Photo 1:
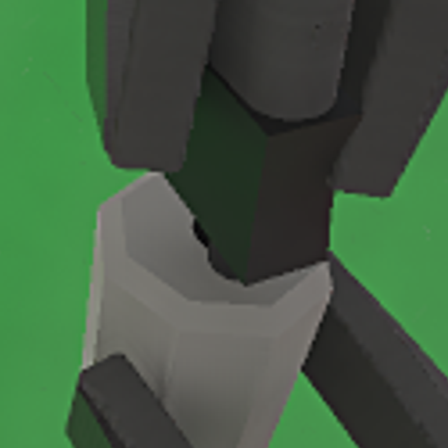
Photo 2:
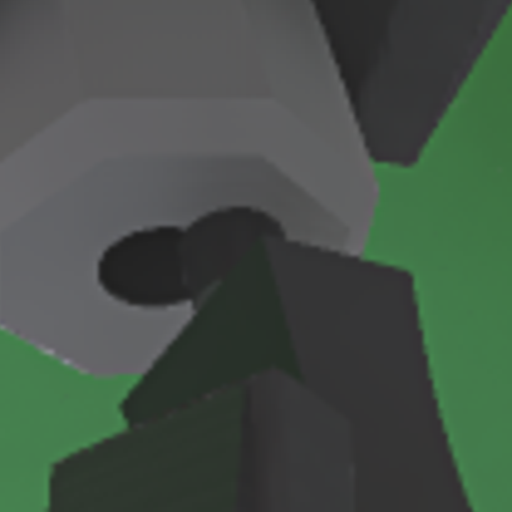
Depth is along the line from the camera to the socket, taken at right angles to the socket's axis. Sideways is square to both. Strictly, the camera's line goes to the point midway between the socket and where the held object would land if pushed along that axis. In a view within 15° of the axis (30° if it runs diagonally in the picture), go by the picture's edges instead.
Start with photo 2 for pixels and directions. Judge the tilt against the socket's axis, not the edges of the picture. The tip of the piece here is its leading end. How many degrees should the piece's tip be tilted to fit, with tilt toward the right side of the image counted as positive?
3.1°

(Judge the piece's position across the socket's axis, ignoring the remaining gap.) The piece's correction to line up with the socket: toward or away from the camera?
Away

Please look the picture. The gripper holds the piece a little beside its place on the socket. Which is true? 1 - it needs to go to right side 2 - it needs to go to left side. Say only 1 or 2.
2

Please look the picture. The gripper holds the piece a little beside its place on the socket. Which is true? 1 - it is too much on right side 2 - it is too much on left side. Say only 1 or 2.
1

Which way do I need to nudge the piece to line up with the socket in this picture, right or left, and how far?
Left, 5 mm
